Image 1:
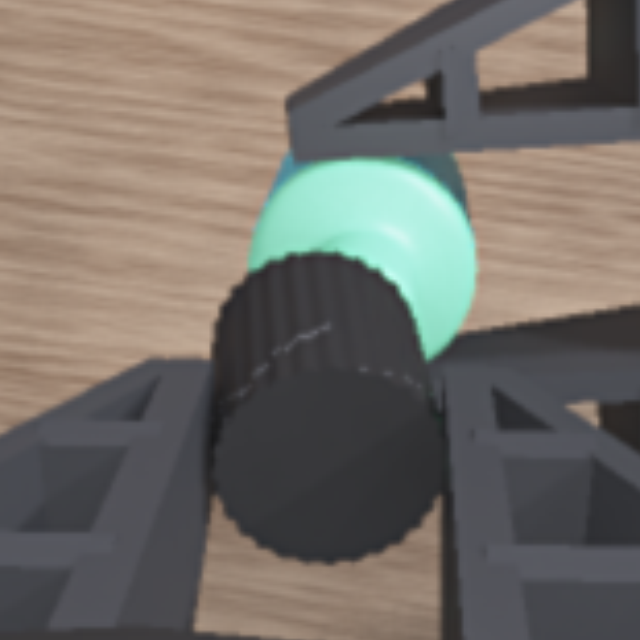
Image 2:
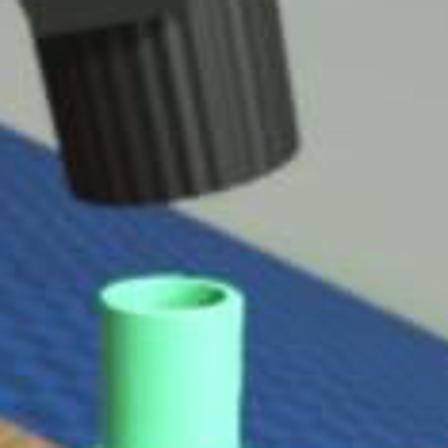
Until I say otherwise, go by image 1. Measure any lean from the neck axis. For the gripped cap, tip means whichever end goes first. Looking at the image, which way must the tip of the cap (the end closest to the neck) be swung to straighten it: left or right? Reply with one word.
right
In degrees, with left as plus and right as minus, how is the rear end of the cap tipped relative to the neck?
-8°
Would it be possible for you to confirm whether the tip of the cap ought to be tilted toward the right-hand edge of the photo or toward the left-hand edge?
It ought to be tilted toward the right-hand edge.
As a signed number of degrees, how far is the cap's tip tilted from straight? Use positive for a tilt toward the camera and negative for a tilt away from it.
+10°
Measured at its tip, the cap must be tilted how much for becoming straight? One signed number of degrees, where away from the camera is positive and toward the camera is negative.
+10°
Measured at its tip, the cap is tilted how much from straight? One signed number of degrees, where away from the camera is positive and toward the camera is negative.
-10°
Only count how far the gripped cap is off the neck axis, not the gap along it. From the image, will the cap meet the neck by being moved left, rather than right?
No
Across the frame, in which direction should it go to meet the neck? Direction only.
right
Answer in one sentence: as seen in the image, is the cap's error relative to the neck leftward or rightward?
Its error is leftward.
